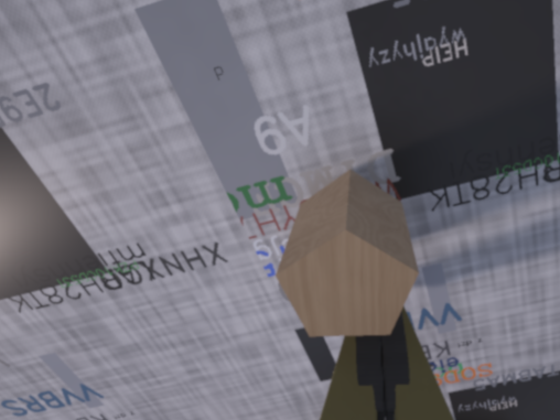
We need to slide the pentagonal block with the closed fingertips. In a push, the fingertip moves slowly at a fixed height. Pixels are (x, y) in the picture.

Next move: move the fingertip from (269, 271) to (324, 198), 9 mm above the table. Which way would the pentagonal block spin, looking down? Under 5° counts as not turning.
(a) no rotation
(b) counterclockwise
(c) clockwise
c
